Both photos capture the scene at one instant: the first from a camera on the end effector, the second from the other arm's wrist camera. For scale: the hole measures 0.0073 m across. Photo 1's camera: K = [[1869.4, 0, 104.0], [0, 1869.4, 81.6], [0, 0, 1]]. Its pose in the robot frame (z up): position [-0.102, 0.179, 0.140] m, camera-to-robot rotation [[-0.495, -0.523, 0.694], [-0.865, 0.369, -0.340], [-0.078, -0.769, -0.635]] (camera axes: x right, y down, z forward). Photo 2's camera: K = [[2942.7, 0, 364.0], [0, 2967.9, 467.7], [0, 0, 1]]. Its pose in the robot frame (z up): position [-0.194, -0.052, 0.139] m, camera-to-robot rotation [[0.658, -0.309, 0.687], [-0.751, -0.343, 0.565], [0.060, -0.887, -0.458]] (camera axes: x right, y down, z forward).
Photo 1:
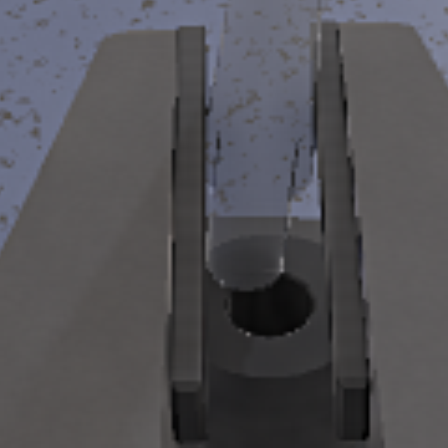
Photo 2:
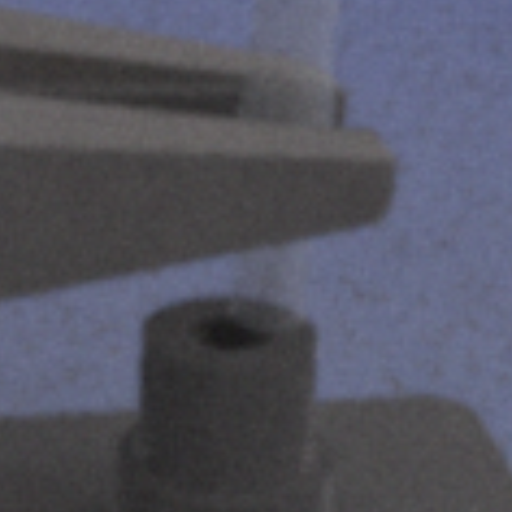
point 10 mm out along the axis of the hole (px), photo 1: (267, 219)
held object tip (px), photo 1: (243, 264)
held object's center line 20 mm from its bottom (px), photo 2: (285, 126)
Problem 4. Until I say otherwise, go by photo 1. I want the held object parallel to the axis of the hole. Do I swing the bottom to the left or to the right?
right
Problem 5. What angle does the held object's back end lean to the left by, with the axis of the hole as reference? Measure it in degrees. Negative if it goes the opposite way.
-7
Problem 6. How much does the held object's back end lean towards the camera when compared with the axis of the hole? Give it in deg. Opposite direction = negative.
0
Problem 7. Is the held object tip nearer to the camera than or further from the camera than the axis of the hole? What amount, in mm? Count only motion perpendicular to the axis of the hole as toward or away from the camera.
4.2 mm further
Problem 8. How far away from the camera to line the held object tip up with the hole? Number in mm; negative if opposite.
-4.2
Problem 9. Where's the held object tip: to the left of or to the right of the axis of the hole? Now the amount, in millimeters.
2.1 mm left
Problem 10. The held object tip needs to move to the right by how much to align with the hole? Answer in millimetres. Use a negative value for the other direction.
2.1
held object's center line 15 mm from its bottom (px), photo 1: (259, 135)
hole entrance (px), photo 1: (269, 303)
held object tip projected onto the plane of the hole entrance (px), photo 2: (267, 320)
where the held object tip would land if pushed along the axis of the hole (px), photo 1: (244, 268)
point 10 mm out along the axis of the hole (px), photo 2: (234, 234)
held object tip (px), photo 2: (267, 315)
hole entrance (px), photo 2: (230, 332)
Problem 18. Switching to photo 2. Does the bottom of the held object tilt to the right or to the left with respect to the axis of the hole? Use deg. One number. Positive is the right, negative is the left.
-2
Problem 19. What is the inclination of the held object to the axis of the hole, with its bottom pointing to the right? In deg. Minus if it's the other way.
-2
